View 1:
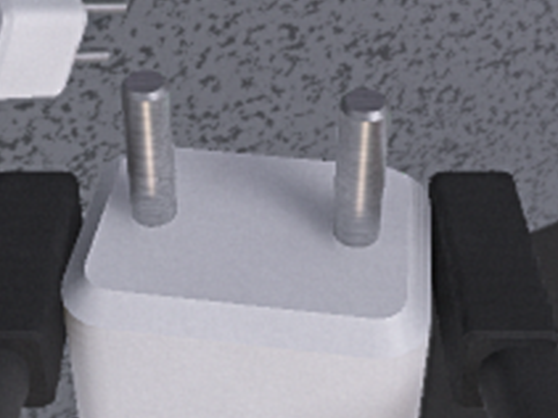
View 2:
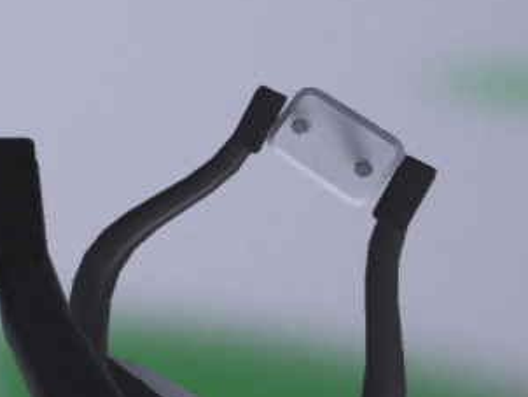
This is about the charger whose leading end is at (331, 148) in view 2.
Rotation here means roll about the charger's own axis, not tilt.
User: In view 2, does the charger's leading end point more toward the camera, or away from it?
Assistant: Toward
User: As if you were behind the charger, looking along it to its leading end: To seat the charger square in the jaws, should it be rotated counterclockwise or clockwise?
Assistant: Clockwise
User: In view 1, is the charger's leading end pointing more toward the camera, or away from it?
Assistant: Toward
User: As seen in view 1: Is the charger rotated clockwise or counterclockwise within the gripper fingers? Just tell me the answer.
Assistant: Clockwise
